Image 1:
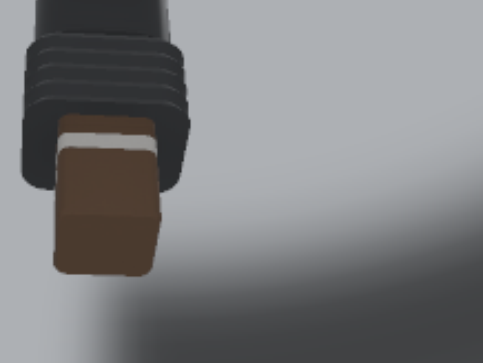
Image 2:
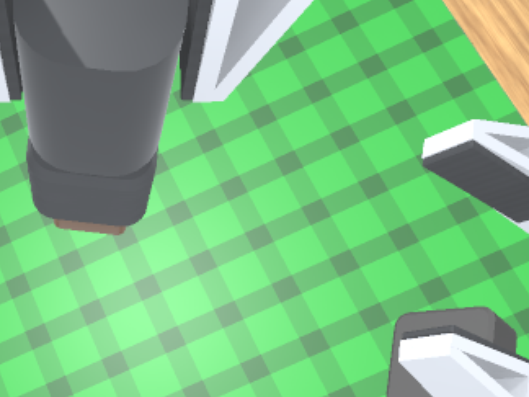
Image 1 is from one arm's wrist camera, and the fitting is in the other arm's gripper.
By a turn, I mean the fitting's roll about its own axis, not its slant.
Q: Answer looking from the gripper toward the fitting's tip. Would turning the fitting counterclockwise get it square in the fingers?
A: Yes

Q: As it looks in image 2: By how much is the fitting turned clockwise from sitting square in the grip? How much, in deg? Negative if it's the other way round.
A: 6
